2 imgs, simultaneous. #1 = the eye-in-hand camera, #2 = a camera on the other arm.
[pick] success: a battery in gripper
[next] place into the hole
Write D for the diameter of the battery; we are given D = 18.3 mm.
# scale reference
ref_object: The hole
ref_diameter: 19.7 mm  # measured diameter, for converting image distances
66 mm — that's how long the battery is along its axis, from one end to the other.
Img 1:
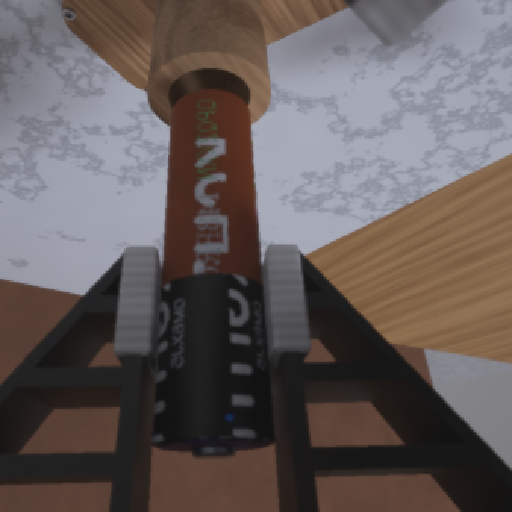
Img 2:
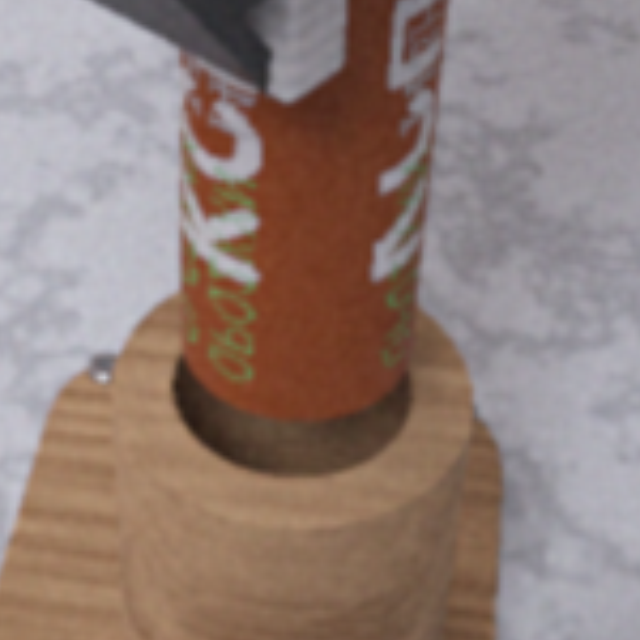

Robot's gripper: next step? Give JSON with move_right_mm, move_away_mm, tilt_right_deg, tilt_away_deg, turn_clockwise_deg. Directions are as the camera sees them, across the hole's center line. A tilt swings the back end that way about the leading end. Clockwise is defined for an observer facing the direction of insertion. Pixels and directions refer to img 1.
{"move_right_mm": -0.3, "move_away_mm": 0.4, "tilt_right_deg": 0, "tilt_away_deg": 0, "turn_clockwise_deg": 0}
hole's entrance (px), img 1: (209, 98)
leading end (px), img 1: (210, 116)
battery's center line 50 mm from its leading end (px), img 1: (212, 342)
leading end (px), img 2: (295, 338)
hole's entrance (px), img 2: (291, 385)
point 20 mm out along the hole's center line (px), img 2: (299, 200)
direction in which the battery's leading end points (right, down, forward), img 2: [0.04, 0.78, 0.63]
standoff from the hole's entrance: 6 mm
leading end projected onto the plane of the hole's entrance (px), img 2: (293, 390)
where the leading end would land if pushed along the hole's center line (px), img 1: (210, 97)
